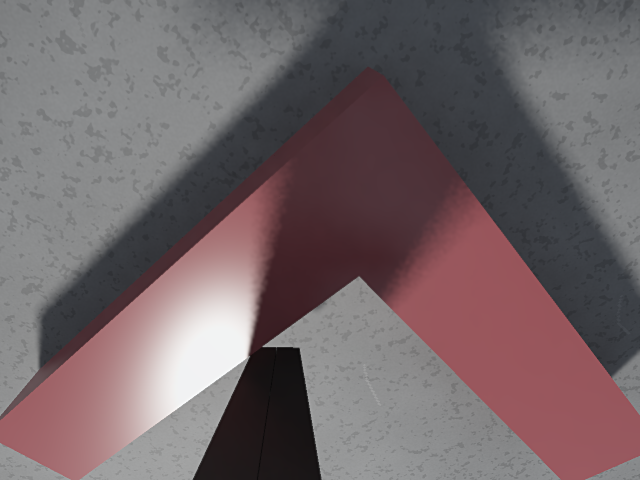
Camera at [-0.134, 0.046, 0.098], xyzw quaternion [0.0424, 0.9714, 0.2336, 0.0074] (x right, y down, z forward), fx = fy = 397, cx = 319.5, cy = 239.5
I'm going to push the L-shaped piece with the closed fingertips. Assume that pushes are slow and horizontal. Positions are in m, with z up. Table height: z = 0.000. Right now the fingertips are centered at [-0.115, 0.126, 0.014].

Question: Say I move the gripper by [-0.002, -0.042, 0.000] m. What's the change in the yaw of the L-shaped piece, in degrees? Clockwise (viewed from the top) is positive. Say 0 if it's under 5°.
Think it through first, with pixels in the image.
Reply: The push goes from [278, 363] to [263, 228].
In the image, it goes mostly up.
The center of mass is at [336, 319]. Projected to the push's height, it's at [337, 325].
The push's line passes left of the center of mass.
Pushing up, left of the center of mass, turns it clockwise.
Answer: 22
